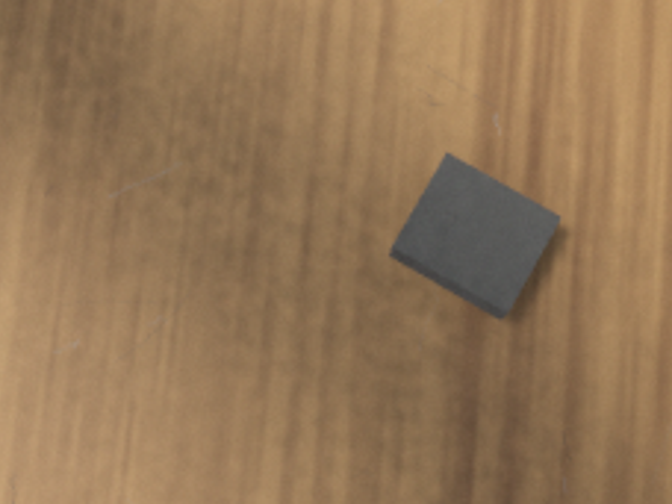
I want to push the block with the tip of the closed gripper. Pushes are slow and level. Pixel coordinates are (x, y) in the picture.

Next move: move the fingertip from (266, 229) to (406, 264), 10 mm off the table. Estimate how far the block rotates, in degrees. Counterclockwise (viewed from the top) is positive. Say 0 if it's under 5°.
15
